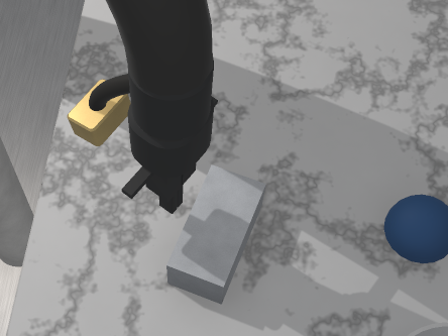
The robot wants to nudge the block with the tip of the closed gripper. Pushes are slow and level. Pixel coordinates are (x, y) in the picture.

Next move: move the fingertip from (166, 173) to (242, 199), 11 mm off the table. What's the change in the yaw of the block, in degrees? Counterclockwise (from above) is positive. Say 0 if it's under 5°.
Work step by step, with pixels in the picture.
In the picture, it goes mostly right.
The center of mass is at (216, 234). Projected to the push's height, it's at (216, 239).
The push's line passes above the center of mass.
Pushing right, above the center of mass, turns it clockwise.
Answer: -33
